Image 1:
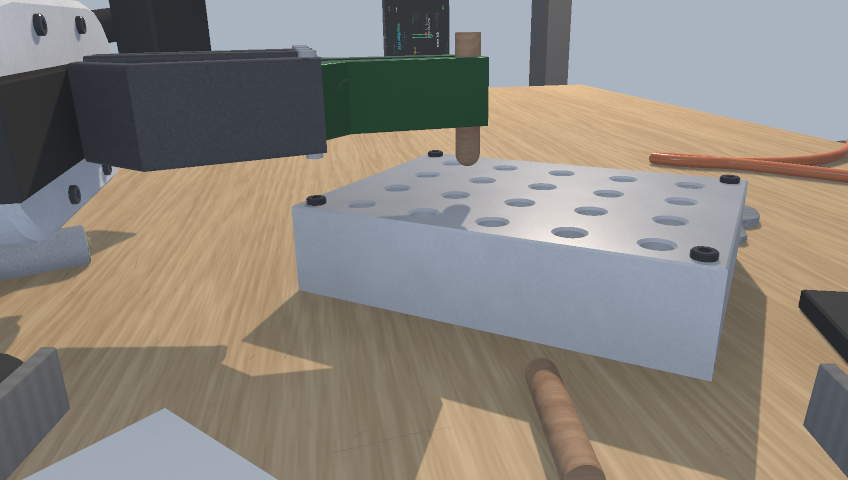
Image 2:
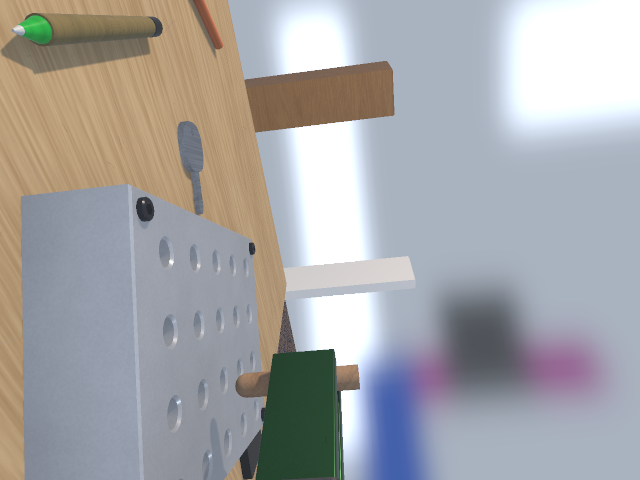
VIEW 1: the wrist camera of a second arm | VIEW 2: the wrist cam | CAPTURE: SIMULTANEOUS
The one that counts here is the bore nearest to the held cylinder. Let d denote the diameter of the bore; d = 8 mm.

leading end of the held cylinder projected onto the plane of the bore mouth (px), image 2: (207, 388)
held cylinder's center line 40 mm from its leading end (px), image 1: (468, 32)
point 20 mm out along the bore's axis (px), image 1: (455, 132)
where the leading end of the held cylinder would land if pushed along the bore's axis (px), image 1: (467, 195)
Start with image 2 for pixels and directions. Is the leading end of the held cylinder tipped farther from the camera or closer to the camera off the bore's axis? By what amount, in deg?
0.0°
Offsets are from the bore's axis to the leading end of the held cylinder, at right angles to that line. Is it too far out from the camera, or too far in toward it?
Too far out from the camera, 3 mm.
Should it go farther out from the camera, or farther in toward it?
Farther in toward the camera, 3 mm.
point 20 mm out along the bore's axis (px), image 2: (264, 389)
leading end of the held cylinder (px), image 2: (235, 386)
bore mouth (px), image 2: (203, 394)
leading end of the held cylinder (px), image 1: (467, 165)
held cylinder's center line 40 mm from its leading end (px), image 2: (358, 376)
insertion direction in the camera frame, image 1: [0.02, 0.95, 0.32]
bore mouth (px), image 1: (455, 194)
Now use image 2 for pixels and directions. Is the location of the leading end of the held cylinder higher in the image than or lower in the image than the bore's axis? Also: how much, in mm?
higher, 2 mm
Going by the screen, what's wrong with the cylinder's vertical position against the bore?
It's high
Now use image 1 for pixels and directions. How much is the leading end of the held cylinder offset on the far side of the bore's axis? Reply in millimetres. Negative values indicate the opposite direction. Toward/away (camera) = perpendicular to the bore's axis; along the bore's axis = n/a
-1
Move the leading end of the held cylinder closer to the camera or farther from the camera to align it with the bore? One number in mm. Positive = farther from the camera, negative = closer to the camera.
1
